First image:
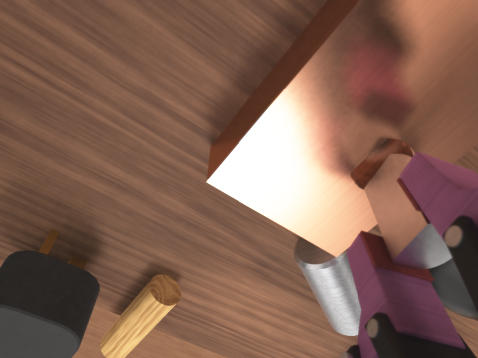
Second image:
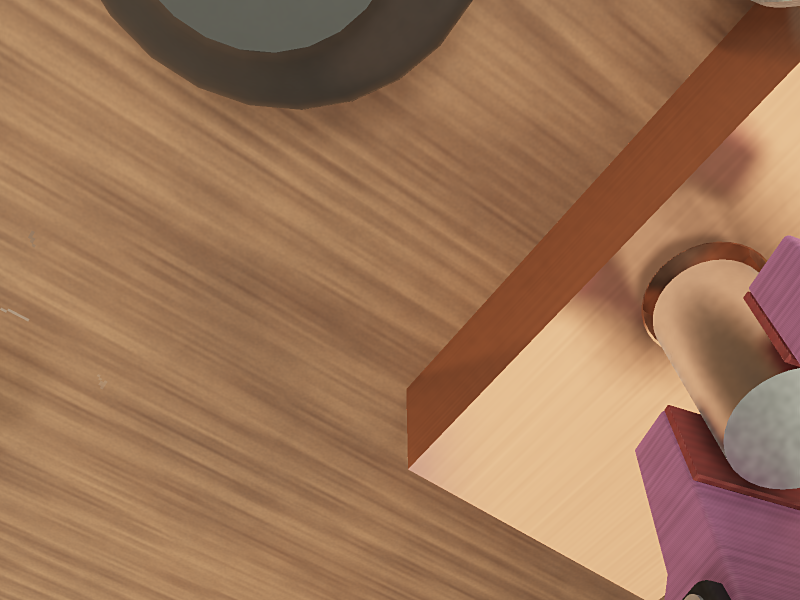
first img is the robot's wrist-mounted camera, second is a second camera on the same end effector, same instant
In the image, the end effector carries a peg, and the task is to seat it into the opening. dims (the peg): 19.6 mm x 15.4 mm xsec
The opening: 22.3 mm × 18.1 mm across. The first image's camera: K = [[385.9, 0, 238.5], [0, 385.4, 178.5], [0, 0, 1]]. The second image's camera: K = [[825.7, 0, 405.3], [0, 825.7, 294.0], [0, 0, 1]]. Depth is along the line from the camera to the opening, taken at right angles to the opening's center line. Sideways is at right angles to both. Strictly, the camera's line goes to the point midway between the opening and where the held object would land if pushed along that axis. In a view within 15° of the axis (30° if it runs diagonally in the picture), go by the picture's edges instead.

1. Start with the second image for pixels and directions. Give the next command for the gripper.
Tilt the peg's tail end 2° left and 3° farther from the camera, pivoting on its tip. Roll it 16° clockwise, as seen from its tail end. Move the peg 2 mm farther from the camera. Then push it straight in.
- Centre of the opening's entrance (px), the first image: [382, 166]
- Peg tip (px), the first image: [390, 176]
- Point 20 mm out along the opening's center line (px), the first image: [401, 201]
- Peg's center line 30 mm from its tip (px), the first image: [422, 240]
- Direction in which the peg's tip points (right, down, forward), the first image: [0.00, -0.62, 0.78]
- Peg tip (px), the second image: [711, 313]
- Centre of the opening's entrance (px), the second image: [708, 301]
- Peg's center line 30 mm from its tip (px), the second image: [790, 418]
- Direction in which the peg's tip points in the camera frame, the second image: [-0.02, -0.45, 0.89]
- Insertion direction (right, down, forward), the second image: [-0.01, -0.50, 0.87]
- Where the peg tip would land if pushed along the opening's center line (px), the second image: [701, 297]
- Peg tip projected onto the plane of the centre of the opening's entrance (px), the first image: [385, 168]
